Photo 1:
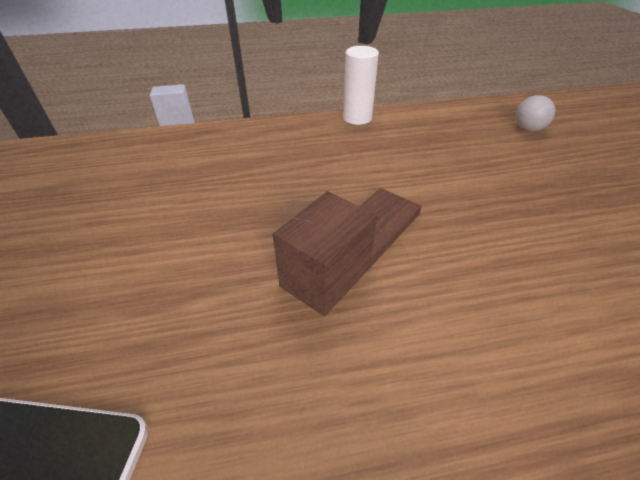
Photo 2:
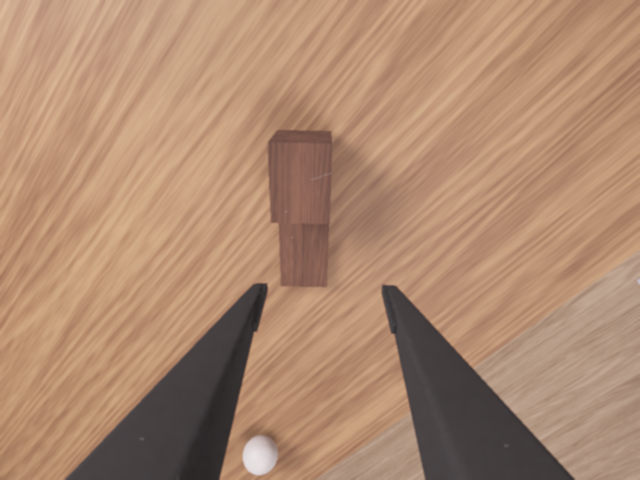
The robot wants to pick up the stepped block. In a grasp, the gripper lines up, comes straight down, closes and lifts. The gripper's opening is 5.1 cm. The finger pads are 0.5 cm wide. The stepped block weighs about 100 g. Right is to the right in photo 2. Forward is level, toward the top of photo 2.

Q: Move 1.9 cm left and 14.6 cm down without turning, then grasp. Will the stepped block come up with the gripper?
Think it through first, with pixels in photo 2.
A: Open fingertips: (270, 189) and (333, 189)
Their height above the table: 1.7 cm
Way in: clear.
The fingers overlap it by 3.7 cm from their tips.
Width at the pads: 4.3 cm
Once gripped, the pads press on it head-on.
Weight: about 100 g
Center of mass: (302, 191), 0.1 cm horizontally from the middle of where it's gripped
The pads can hold that.
Answer: Yes

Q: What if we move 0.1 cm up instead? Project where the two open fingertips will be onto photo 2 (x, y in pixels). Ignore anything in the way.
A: (267, 287) and (381, 289)

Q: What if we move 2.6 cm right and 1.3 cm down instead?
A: (324, 273) and (431, 274)

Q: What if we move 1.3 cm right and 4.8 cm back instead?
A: (298, 367) and (400, 369)

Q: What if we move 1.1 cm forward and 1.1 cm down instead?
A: (270, 253) and (379, 254)

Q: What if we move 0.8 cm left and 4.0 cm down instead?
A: (263, 247) and (356, 248)

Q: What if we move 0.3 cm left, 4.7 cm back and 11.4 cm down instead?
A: (288, 260) and (354, 260)

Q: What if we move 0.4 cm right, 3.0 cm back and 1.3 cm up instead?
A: (275, 359) and (388, 361)

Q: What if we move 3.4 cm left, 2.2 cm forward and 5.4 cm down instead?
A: (218, 200) and (309, 201)
